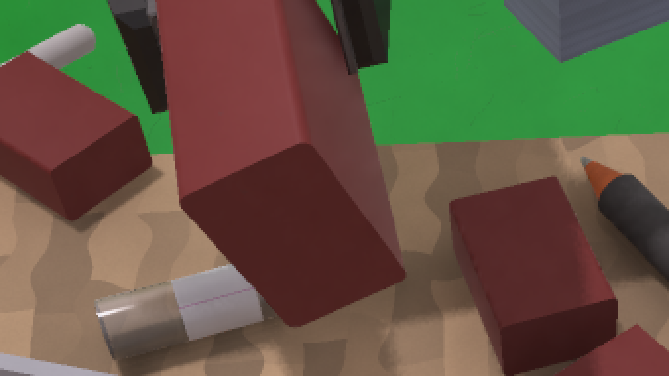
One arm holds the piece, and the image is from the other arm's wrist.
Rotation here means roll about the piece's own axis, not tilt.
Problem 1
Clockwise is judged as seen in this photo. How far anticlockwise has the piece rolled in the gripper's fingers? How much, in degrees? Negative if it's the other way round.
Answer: 15.9
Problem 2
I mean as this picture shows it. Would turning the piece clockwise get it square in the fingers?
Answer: Yes
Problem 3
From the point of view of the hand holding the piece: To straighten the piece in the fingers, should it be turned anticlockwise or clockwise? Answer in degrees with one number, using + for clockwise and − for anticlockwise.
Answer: -15.9
